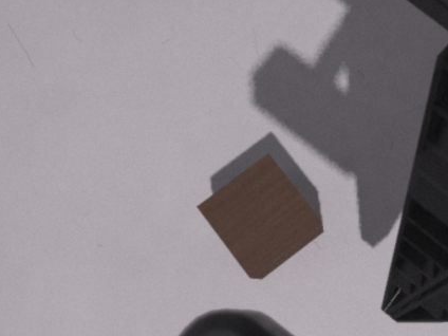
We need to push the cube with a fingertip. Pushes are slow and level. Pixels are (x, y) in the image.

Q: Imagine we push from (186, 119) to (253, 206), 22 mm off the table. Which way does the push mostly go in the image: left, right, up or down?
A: down

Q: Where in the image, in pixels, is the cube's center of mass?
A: (265, 220)

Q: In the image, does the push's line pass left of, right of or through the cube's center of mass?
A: Through it

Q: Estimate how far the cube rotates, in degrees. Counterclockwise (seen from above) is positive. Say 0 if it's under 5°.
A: 0
